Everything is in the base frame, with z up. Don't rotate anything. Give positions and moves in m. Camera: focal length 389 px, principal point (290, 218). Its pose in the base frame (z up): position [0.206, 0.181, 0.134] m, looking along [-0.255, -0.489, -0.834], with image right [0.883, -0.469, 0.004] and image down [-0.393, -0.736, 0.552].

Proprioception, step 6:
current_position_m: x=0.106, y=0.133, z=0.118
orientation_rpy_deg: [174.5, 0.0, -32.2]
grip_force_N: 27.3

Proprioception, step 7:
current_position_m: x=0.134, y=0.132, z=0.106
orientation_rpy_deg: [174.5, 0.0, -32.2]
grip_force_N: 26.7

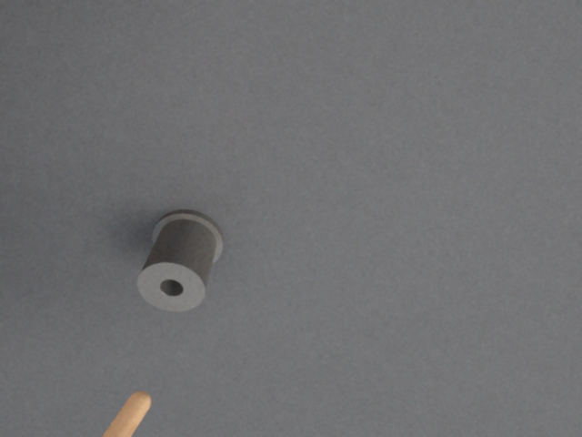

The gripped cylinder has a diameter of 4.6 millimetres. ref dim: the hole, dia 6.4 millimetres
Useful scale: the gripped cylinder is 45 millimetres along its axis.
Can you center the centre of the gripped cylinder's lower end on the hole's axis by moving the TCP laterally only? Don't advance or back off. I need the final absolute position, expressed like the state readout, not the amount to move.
x=0.132, y=0.133, z=0.106

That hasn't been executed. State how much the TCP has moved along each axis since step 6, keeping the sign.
x=0.028, y=-0.001, z=-0.012

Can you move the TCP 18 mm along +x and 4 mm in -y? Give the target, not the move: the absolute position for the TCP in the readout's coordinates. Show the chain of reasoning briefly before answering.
Now at x=0.134, y=0.132, z=0.106
Move by x=0.018, y=-0.004, z=0.000
x: 0.134 + 0.018 = 0.152
y: 0.132 - 0.004 = 0.128
z: 0.106 + 0.000 = 0.106
Answer: x=0.152, y=0.128, z=0.106
